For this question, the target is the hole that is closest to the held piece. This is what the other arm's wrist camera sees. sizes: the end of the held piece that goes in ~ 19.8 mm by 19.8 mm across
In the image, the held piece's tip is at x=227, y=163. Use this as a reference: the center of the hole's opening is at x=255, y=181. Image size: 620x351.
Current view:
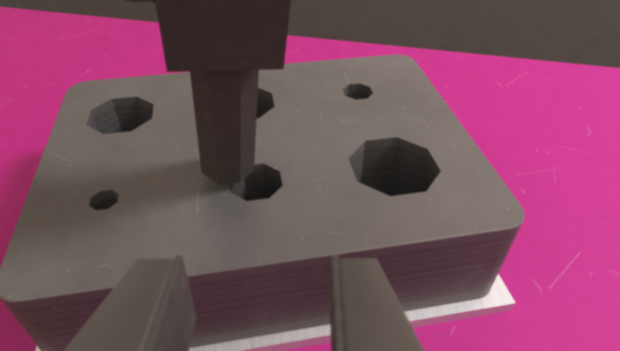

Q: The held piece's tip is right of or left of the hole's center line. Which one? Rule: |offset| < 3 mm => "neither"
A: left
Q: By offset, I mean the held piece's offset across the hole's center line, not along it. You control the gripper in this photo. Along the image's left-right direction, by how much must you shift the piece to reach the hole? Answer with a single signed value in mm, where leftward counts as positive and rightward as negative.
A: -9.8 mm
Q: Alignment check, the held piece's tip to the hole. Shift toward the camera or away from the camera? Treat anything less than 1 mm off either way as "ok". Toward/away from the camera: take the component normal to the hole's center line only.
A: toward
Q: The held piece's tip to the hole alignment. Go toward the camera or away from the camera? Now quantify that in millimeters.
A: toward, 6.8 mm
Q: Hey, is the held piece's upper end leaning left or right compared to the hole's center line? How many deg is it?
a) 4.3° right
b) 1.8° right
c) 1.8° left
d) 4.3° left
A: a
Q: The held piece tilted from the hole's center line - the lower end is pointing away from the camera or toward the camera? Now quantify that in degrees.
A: away, 14.0°
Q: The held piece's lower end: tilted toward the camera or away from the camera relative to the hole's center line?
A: away
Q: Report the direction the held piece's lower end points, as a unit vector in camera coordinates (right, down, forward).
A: [-0.13, 0.57, 0.81]
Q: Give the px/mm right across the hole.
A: 2.6
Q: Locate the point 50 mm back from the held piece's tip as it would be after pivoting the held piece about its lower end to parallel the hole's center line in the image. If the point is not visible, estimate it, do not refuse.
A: x=209, y=43
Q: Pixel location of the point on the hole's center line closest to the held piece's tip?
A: x=254, y=172
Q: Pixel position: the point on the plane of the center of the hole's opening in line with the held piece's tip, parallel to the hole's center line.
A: x=228, y=172
